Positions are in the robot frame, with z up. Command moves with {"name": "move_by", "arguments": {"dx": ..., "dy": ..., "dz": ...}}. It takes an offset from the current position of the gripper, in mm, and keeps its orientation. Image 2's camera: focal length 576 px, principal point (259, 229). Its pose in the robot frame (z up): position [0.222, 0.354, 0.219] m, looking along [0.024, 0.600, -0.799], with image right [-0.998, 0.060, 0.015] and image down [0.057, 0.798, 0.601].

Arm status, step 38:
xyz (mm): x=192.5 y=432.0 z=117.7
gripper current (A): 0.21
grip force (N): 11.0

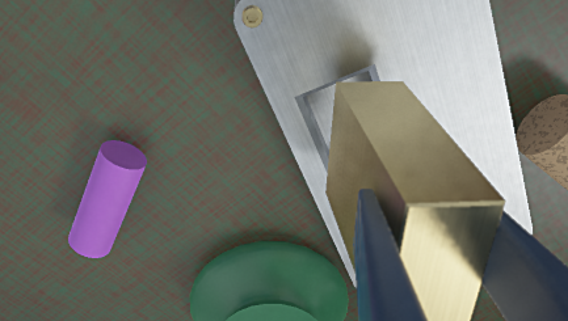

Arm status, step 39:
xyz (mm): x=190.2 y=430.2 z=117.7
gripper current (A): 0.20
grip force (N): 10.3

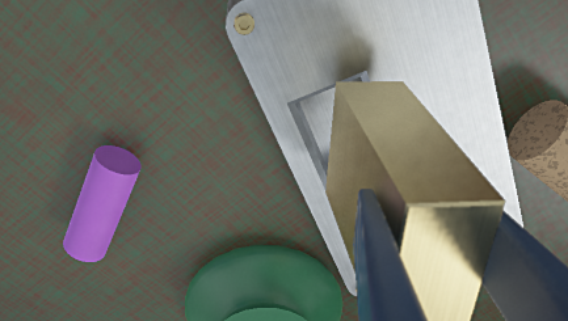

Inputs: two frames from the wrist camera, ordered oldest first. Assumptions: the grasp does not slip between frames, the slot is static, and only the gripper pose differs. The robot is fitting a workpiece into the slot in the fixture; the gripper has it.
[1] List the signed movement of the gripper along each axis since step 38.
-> x=-2.3 y=-1.8 z=0.0
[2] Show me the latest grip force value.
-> 10.3 N
